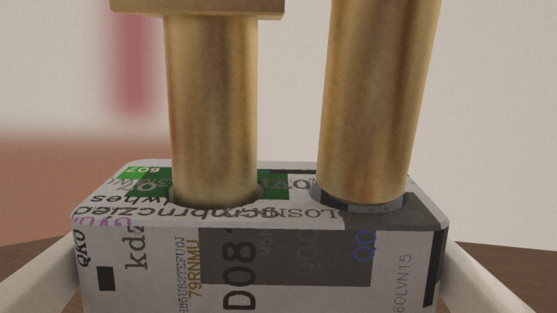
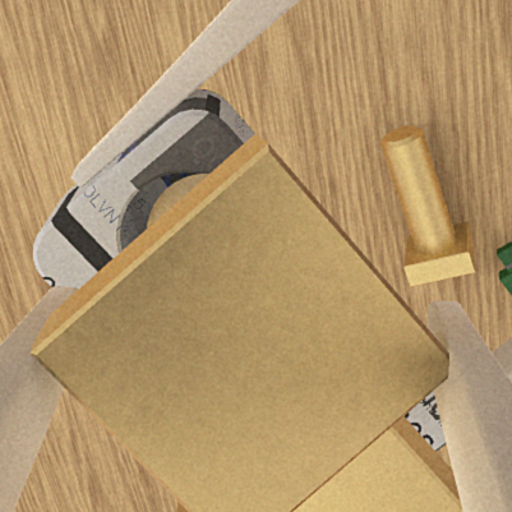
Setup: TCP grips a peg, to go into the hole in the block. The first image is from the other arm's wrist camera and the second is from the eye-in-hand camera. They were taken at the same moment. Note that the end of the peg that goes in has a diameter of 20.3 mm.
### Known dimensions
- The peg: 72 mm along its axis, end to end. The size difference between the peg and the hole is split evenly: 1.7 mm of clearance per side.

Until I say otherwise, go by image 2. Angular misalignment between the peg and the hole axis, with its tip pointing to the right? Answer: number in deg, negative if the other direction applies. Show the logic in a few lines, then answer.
Tip at [205, 229]
50 mm back along its center line: [232, 305]
If it were straight, that would be at [194, 346]
The difference has a component of 32.2 px to the right
At about 8.09 px/mm, that's 32.2 / 8.09 = 4.0 mm
Its tail end leans asin(4.0 / 50) = 5° that way, so its tip points to the left
Final answer: -5
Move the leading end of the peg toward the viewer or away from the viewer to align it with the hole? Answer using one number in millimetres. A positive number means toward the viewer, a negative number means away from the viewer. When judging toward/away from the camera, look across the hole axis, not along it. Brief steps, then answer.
Image 2: tip at [205, 229], hole at [186, 238]
Image 1: tip at [358, 188], hole at [356, 191]
Let g be the gap along the axis, d the offset away from image 2's camera, and s the offset to the right in image 2
s ≈ 3.2 mm
In image 2 it looks -1.9 mm out along the axis: 0.3 g + 0.95 d - 0.03 s = -1.9
In image 1 it looks 0.9 mm out along the axis: 0.93 g + 0.21 d - 0.29 s = 0.9
Solving: g = 2.6 mm, d = -2.7 mm
Final answer: -2.7
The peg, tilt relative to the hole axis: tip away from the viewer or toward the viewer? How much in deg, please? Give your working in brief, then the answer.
Tip at [205, 229]
50 mm back along its center line: [232, 305]
If it were straight, that would be at [194, 346]
The difference has a component of 44.1 px toward the viewer
At about 7.51 px/mm, that's 44.1 / 7.51 = 5.9 mm
Its tail end leans asin(5.9 / 50) = 7° that way, so its tip points away from the viewer
Final answer: Away, 7 degrees
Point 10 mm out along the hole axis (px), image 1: [359, 152]
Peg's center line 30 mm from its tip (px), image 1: [376, 58]
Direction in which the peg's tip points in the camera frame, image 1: [-0.04, 0.90, 0.43]
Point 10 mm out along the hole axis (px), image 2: [183, 255]
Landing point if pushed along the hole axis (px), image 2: [205, 225]
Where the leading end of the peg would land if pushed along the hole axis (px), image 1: [357, 198]
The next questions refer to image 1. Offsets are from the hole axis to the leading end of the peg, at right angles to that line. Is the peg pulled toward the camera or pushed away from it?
pulled
